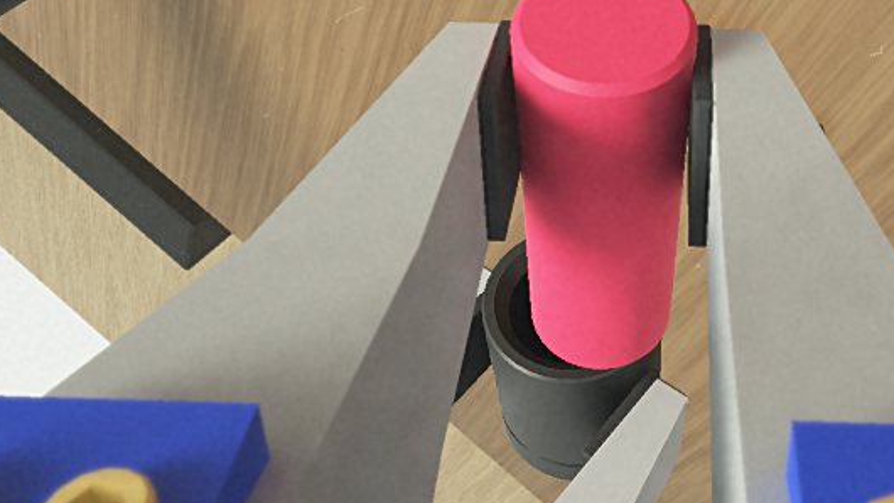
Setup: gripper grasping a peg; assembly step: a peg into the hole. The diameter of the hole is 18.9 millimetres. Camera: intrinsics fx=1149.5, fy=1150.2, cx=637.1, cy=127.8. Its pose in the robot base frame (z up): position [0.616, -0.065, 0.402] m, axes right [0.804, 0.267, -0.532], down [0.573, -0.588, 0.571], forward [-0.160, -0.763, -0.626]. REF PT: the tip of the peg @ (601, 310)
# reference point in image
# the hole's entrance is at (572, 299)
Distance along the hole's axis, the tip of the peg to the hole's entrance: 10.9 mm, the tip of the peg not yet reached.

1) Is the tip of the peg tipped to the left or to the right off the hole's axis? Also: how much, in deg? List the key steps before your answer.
Tip at (601, 310)
50 mm back along its center line: (604, 50)
If it were straight, that would be at (587, 55)
The difference has a component of 16.7 px to the right
At about 9.84 px/mm, that's 16.7 / 9.84 = 1.7 mm
Its tail end leans asin(1.7 / 50) = 2° that way, so its tip points to the left
Answer: left, 2°
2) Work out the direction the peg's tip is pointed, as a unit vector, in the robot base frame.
[0.23, -0.97, -0.09]
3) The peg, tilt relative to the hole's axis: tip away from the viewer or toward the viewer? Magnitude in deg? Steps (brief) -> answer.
If it were straight, the peg would be seen about 31° from end-on
It's seen about 32° from end-on
Its tail end leans 32 - 31 = 1° away from the viewer, so its tip points toward the viewer
Answer: toward, 1°
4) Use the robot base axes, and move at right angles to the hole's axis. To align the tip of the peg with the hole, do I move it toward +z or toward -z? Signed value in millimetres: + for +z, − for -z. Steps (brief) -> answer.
Move to the right ≈ -4.0 mm, along [0.75, 0.27, -0.60]
Move away from the viewer ≈ 8.6 mm, along [-0.61, -0.06, -0.79]
z: -4.0 × -0.6 + 8.6 × -0.79 = -4.4 mm
Answer: -4.4
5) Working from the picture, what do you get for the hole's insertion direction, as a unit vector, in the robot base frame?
[0.24, -0.96, -0.12]
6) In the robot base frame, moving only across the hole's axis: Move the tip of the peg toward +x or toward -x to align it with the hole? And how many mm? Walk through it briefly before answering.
Move to the right ≈ -4.0 mm, along [0.75, 0.27, -0.60]
Move away from the viewer ≈ 8.6 mm, along [-0.61, -0.06, -0.79]
x: -4.0 × 0.75 + 8.6 × -0.61 = -8.2 mm
Answer: -x, 8.2 mm
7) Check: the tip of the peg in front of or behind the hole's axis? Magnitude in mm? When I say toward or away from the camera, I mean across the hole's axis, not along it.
in front, 8.6 mm
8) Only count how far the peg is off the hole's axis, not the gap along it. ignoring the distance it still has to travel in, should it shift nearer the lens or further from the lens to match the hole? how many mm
further from the lens, 8.6 mm
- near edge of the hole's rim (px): (575, 356)
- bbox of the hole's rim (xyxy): [507, 245, 636, 357]
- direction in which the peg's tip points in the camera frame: [-0.03, 0.65, 0.76]
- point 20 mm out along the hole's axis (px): (565, 220)
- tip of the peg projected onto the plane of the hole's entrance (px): (603, 349)
